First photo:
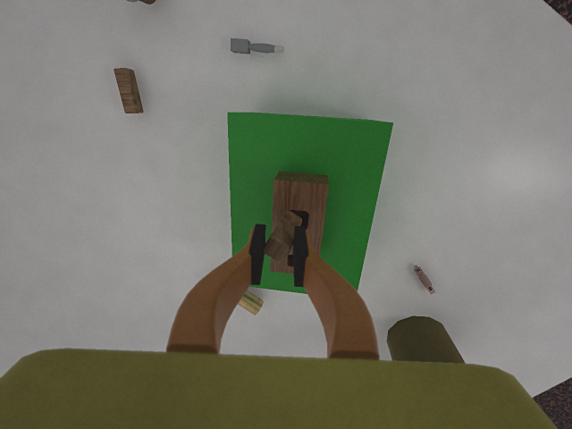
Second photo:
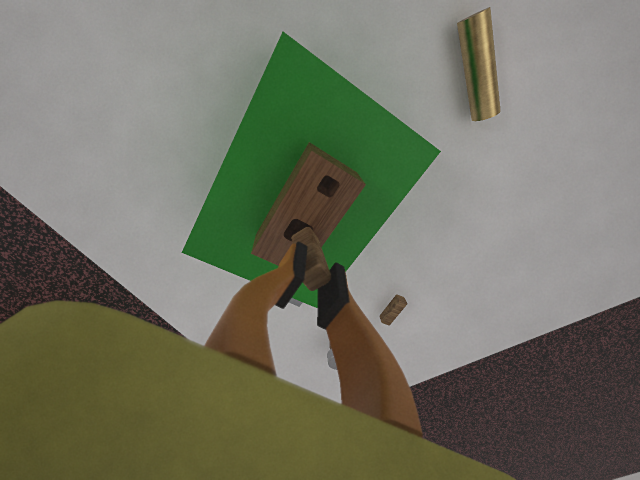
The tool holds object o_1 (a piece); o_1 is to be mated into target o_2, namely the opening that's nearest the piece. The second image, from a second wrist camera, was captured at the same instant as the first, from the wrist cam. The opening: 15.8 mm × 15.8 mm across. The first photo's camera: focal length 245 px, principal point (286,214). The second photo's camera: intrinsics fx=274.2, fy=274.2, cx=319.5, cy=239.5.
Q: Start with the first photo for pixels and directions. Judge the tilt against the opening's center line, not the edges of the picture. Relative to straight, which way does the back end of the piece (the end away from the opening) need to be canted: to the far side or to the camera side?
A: Camera side

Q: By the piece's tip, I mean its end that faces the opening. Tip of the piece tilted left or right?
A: Right

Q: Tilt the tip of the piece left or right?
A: Left

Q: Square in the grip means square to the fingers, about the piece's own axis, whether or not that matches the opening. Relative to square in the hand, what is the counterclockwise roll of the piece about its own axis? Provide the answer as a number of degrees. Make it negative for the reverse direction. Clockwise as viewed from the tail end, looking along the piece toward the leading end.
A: -27.3

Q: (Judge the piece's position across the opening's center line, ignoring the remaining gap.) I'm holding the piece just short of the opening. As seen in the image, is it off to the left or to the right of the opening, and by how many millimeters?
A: To the left, 4.9 mm

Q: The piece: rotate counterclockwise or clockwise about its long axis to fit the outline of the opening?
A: counterclockwise

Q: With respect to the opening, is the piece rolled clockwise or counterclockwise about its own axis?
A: clockwise
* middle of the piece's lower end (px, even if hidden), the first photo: (290,220)
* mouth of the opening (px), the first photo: (297,220)
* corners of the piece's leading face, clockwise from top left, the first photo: (287,210), (302,219), (293,231), (279,222)
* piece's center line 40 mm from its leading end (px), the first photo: (276,249)
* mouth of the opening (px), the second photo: (298,232)
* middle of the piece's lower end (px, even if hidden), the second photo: (305,238)
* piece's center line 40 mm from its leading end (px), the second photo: (315,278)
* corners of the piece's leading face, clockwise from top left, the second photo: (291,236), (308,226), (317,239), (302,249)
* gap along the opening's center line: 2.8 mm
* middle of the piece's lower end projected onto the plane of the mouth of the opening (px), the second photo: (304,236)
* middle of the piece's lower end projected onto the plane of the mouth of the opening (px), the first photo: (291,219)
